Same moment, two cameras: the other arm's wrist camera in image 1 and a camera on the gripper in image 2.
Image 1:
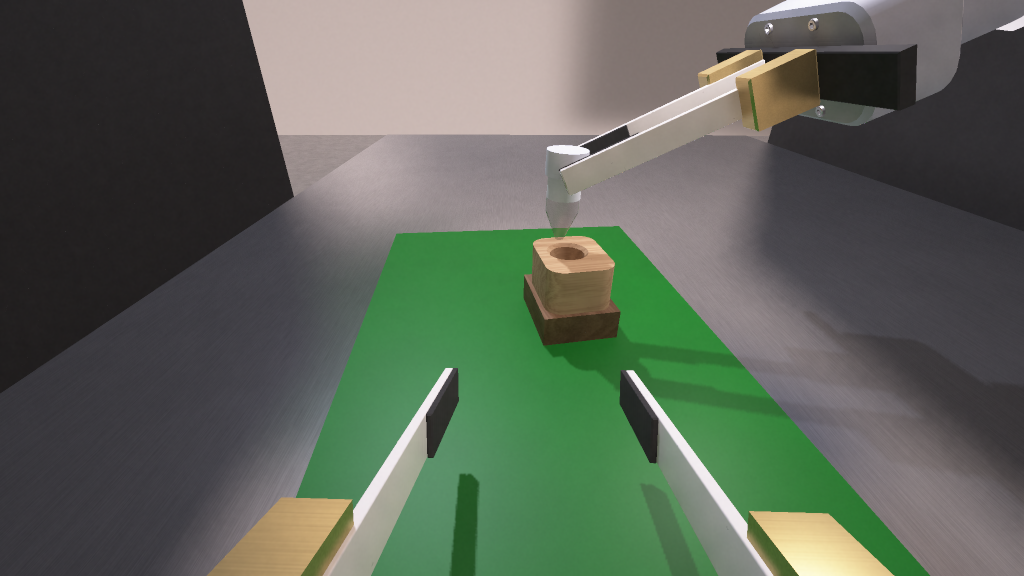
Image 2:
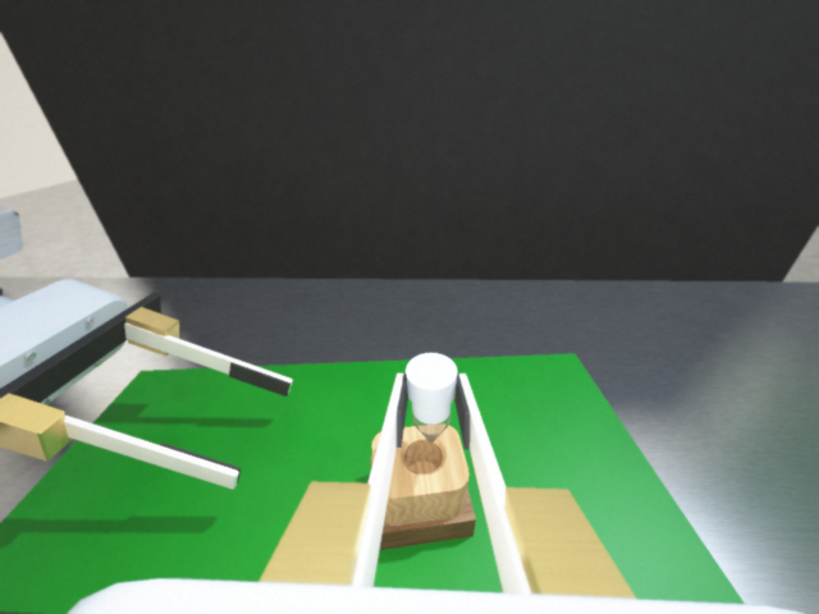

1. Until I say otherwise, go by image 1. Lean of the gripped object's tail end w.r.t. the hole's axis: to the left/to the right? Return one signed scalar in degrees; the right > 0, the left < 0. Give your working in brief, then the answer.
Tip at [558, 238]
50 mm back along its center line: [568, 150]
If it were straight, that would be at [564, 149]
The difference has a component of 3.4 px to the right
At about 1.92 px/mm, that's 3.4 / 1.92 = 1.8 mm
Its tail end leans asin(1.8 / 50) = 2° that way, so its tip points to the left
Final answer: 2
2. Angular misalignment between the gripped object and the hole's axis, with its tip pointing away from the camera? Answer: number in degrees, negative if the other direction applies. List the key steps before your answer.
If it were straight, the gripped object would be seen about 67° from end-on
It's seen about 67° from end-on
Its tail end leans 67 - 67 = 0°
Final answer: 0
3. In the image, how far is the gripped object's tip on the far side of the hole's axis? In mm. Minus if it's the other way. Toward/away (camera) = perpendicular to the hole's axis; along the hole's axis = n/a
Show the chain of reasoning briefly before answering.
Image 1: tip at [558, 238], hole at [567, 251]
Image 2: tip at [431, 438], hole at [423, 453]
Let g be the gap along the axis, d the offset away from image 1's camera, and s the offset to the right in image 1
s ≈ -5.4 mm
In image 1 it looks 7.1 mm out along the axis: 0.91 g + 0.41 d + 0.01 s = 7.1
In image 2 it looks 4.2 mm across the axis (right is positive): 0.99 d - 0.17 s = 4.2
Solving: g = 6.4 mm, d = 3.3 mm
Final answer: 3.3
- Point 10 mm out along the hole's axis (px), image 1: [568, 235]
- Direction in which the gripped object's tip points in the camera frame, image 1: [-0.04, 0.86, 0.50]
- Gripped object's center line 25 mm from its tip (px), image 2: [431, 407]
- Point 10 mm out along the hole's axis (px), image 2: [423, 441]
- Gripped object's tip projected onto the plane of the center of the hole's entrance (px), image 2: [431, 445]
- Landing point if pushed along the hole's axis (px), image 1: [558, 248]
